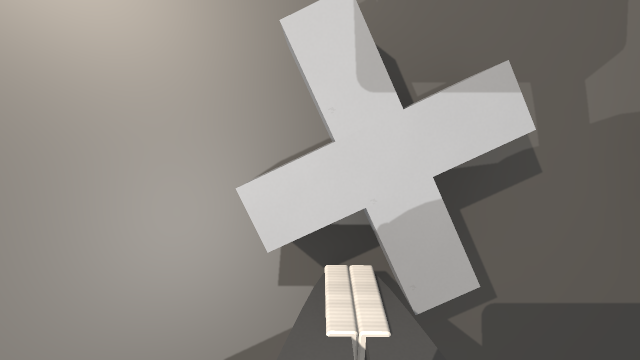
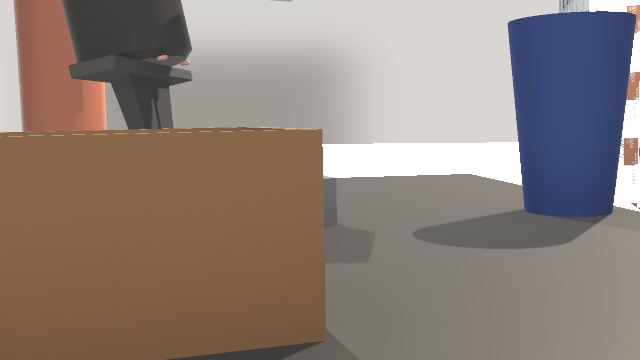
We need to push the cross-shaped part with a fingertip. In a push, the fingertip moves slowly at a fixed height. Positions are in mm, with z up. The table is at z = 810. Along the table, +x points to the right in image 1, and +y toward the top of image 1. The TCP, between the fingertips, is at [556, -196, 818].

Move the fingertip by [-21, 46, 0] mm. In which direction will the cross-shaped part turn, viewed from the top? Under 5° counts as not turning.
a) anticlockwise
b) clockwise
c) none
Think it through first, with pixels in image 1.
The push goes from [348, 277] to [283, 136].
In image 1, it goes mostly up.
The center of mass is at [377, 157].
The push's line passes left of the center of mass.
Pushing up, left of the center of mass, turns it clockwise.
Answer: b

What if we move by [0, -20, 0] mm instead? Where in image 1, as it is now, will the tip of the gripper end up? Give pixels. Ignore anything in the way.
[347, 334]

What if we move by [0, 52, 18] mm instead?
[356, 113]

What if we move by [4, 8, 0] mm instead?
[362, 254]
